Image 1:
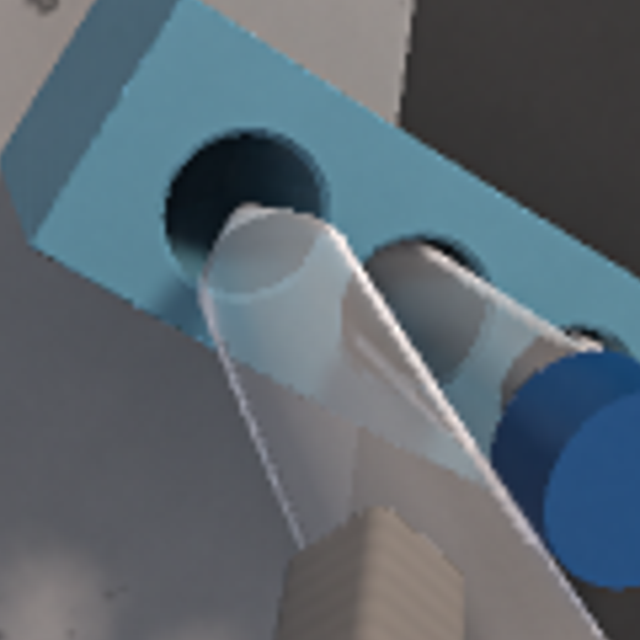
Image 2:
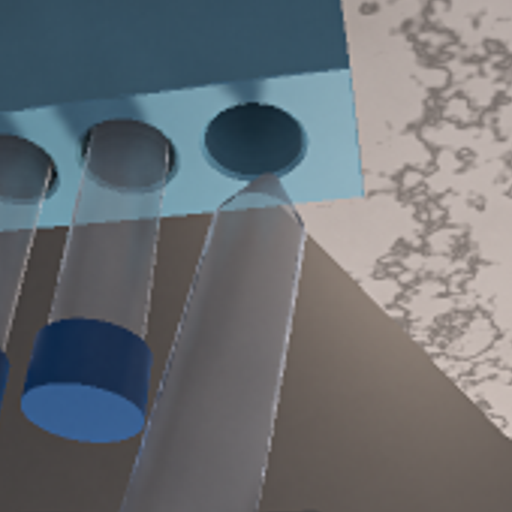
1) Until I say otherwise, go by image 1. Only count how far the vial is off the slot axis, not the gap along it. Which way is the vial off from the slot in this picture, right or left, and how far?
Left, 2.7 mm
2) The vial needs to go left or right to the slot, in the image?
Right
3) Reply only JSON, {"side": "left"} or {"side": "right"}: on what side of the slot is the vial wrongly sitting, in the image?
{"side": "left"}
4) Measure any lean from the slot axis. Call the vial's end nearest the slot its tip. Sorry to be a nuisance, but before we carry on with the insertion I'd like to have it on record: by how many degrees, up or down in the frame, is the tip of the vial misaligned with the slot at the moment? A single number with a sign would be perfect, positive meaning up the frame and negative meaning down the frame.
+12°
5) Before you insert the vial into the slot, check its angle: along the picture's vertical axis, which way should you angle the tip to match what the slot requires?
Down
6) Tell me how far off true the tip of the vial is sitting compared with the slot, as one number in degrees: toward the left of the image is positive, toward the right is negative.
-2°
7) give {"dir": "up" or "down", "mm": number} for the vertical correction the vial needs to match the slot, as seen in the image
{"dir": "down", "mm": 2.3}
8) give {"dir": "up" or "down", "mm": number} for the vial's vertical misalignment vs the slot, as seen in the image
{"dir": "up", "mm": 2.3}
